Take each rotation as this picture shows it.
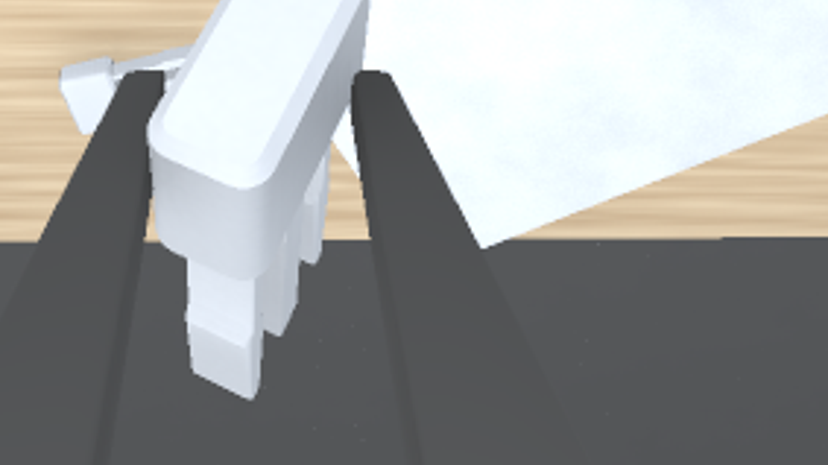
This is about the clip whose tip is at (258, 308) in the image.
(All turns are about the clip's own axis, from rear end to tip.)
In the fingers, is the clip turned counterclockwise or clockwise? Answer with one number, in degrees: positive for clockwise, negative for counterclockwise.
+25
